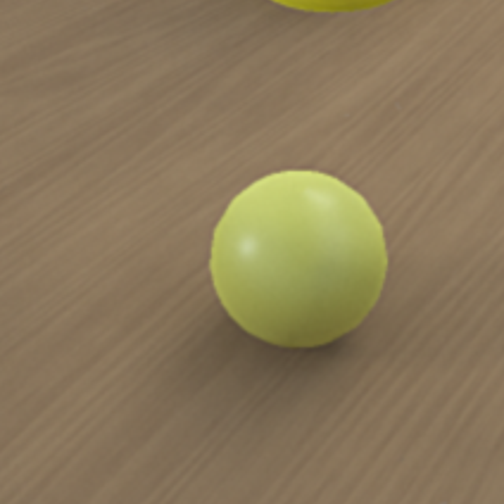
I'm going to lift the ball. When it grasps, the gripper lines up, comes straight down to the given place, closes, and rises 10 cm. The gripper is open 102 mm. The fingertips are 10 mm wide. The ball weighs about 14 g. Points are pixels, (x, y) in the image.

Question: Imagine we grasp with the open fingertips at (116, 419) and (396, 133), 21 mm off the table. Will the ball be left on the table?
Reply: No
